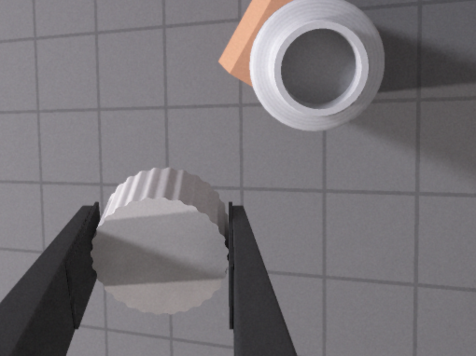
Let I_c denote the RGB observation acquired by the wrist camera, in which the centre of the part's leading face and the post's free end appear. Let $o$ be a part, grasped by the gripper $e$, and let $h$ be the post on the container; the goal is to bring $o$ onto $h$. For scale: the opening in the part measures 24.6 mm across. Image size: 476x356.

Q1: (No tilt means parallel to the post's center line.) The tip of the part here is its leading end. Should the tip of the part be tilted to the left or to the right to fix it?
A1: The tip should be tilted to the right.
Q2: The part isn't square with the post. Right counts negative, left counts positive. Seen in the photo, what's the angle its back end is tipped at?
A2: -4.4°
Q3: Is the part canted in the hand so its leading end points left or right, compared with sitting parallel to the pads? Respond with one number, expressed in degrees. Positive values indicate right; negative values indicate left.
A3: 0.0
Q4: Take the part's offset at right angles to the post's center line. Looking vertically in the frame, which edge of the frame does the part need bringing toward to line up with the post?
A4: The top edge
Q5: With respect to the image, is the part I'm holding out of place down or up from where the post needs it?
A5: down
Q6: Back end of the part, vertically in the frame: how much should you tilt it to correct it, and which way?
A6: 8.7°, up
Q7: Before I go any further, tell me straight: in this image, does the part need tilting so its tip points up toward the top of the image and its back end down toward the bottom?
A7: No
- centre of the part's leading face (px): [166, 223]
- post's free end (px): [320, 69]
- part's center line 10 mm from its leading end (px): [162, 246]
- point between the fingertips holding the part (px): [165, 230]
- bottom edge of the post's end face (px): [318, 115]
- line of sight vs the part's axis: 30.0 degrees
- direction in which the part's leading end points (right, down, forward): [0.00, -0.41, 0.91]
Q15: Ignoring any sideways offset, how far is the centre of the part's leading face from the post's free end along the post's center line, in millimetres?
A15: Unclear from nearly end-on: about 12 to 27 mm. A look from the side would settle it.
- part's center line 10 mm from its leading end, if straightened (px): [158, 240]
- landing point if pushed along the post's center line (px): [181, 195]
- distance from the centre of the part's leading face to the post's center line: 48.6 mm
